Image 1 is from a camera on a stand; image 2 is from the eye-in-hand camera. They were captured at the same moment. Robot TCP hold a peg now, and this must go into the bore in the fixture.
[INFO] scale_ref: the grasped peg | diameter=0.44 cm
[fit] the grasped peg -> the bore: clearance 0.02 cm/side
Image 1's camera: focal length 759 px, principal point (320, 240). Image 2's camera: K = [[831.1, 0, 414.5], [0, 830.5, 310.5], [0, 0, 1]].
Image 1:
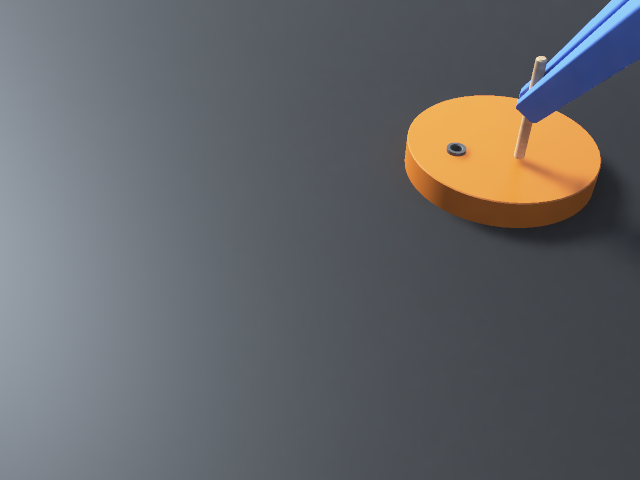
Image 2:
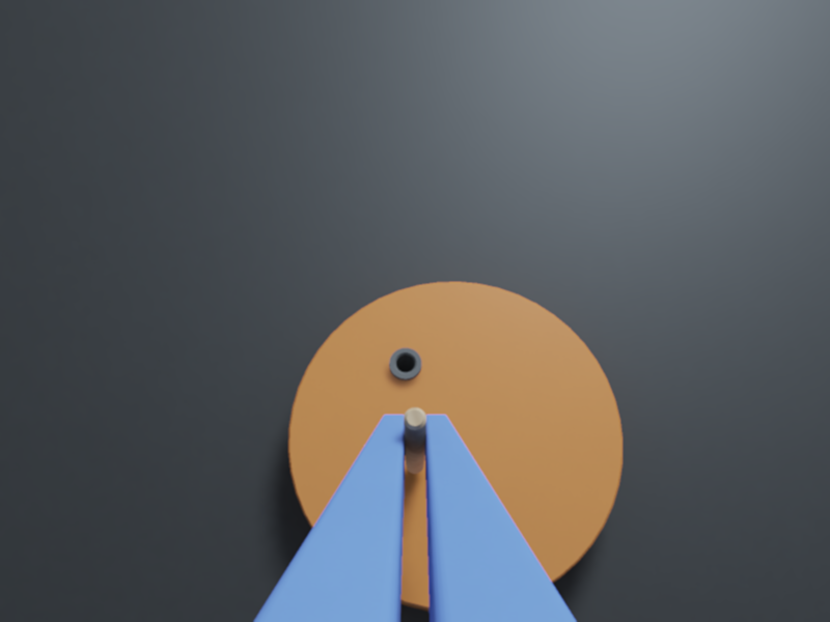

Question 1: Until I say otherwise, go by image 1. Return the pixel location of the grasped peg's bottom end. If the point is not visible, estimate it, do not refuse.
(518, 157)
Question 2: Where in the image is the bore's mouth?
(456, 147)
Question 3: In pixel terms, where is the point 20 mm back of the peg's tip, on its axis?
(528, 116)
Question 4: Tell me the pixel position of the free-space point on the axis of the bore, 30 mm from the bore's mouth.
(466, 86)
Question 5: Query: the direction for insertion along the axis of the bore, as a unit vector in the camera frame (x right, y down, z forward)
[-0.02, 0.75, 0.66]
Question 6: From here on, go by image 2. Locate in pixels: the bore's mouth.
(405, 363)
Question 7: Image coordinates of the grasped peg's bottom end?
(414, 465)
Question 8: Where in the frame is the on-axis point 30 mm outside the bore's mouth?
(404, 321)
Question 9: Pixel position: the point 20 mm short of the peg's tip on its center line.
(414, 447)
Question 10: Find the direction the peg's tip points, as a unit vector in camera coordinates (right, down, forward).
[0.00, 0.37, 0.93]
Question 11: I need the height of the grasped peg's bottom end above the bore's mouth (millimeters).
0.1 mm
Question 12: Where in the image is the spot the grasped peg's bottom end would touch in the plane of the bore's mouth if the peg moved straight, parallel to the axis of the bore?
(414, 465)
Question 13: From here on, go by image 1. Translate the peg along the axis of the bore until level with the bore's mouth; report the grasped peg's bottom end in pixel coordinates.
(518, 157)
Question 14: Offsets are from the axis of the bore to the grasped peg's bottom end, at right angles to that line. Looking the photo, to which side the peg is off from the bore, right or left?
Right
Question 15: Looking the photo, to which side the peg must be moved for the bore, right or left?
Left
